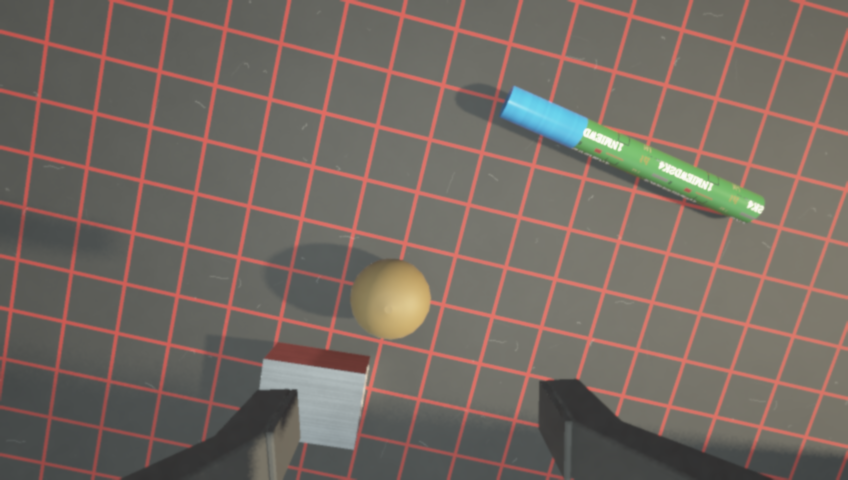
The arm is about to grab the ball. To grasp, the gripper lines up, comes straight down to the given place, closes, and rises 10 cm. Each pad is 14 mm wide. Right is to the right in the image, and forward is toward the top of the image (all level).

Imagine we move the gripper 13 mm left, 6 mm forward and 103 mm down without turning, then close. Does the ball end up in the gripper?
Yes

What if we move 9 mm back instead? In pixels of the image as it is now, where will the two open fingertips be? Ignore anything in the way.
(301, 445) and (537, 436)

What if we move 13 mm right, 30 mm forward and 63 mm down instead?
(369, 261) and (529, 257)
